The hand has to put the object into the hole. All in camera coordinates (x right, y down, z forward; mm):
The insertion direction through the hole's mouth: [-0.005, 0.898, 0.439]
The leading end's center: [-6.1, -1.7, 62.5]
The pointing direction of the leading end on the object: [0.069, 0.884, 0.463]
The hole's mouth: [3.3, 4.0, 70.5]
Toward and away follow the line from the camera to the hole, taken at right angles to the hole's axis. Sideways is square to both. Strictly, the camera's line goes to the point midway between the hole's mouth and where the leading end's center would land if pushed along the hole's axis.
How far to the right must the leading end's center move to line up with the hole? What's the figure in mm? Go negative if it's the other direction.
9.6
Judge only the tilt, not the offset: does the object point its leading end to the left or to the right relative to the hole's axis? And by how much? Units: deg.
Right, 4°
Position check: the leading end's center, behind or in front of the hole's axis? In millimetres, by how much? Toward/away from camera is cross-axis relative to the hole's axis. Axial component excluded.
In front, 4.4 mm
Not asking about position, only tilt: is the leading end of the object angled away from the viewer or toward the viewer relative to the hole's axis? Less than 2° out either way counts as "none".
none
